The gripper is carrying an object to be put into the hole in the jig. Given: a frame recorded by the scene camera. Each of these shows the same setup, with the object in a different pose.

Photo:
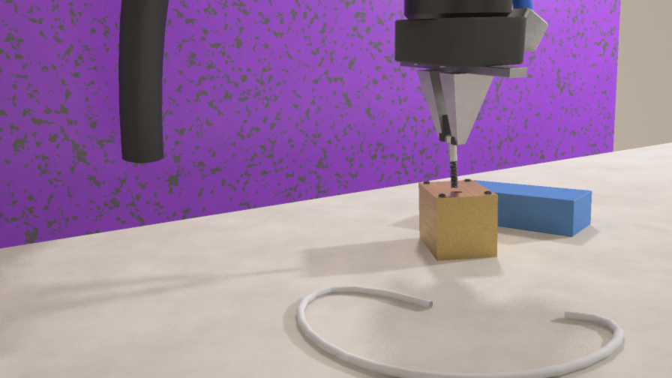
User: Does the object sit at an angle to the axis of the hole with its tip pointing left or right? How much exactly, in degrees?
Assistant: right, 3 deg

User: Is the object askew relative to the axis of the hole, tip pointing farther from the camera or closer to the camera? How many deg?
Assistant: closer, 5 deg

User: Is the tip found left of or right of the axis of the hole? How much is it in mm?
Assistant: left, 2 mm

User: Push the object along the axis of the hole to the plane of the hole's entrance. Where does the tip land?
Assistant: (454, 191)

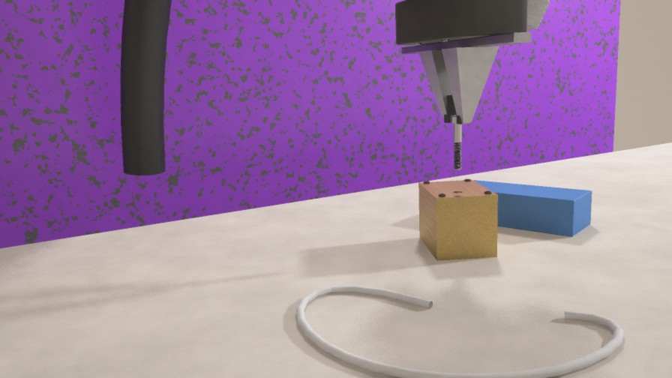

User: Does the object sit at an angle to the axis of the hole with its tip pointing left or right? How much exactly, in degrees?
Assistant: 0 deg

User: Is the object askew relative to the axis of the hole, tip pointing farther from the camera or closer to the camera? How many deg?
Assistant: 0 deg

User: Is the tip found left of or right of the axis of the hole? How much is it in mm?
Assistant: 0 mm

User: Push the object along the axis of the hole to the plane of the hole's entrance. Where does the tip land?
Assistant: (457, 192)

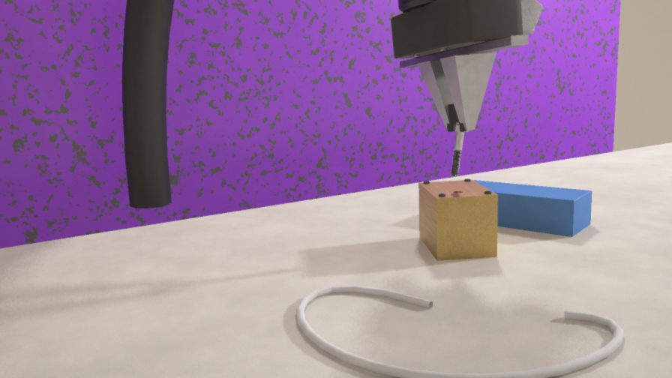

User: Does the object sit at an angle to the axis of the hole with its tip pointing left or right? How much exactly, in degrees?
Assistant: left, 8 deg

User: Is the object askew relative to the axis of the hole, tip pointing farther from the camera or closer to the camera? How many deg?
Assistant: farther, 4 deg

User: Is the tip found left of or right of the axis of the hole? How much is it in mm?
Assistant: left, 3 mm

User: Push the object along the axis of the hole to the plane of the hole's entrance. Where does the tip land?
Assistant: (454, 191)

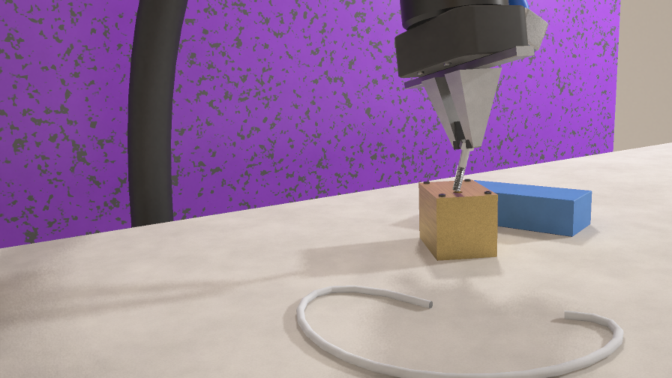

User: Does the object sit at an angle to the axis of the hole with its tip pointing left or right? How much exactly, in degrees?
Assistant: left, 12 deg

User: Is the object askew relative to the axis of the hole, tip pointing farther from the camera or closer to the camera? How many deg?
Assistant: farther, 16 deg

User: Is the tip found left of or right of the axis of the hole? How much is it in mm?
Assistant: left, 1 mm

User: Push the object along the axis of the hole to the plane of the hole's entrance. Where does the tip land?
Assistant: (456, 192)

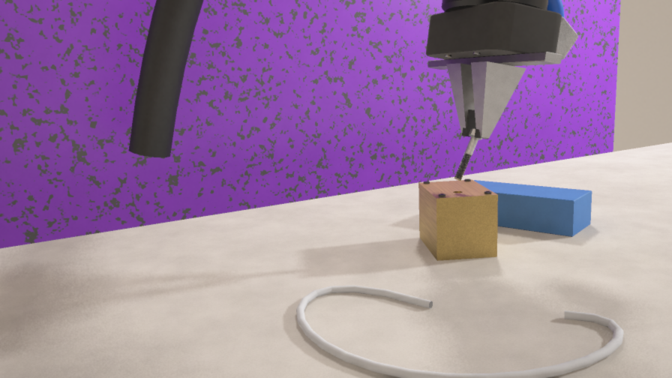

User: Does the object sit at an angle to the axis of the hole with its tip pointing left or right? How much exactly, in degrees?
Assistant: left, 22 deg

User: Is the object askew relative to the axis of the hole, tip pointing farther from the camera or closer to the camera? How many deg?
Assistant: closer, 18 deg

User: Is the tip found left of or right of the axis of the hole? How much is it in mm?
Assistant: 0 mm

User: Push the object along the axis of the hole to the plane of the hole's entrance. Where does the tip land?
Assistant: (457, 192)

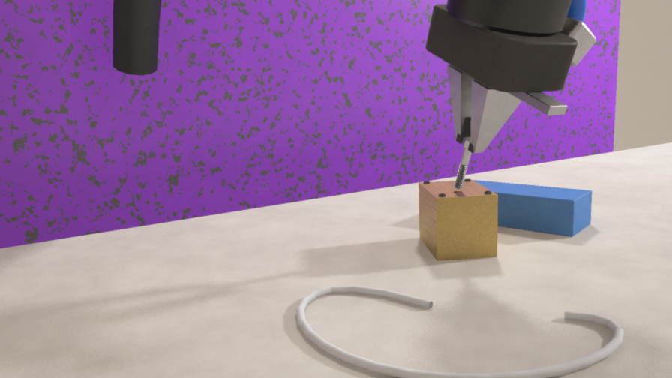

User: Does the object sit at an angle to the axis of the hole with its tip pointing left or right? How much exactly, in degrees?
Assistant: left, 13 deg

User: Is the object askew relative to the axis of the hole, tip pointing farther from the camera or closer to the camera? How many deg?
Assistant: farther, 16 deg

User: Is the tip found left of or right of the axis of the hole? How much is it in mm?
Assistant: 0 mm

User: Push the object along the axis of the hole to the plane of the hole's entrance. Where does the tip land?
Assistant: (457, 192)

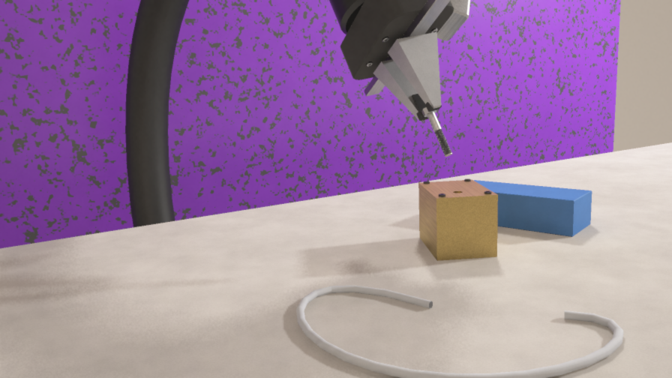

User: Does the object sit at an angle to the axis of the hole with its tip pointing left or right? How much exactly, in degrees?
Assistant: right, 23 deg

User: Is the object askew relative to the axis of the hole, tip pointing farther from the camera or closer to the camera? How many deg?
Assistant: closer, 20 deg

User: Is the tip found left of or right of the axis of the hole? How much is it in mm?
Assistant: left, 6 mm

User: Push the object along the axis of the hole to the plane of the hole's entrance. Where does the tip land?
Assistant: (449, 193)

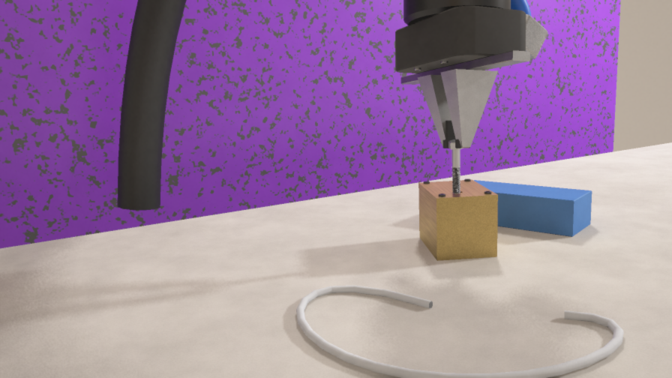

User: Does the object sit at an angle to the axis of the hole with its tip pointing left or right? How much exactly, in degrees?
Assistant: 0 deg

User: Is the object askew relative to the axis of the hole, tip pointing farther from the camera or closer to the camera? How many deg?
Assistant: farther, 8 deg

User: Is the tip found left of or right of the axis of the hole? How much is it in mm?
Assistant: left, 1 mm

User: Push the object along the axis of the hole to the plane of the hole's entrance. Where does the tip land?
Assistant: (456, 193)
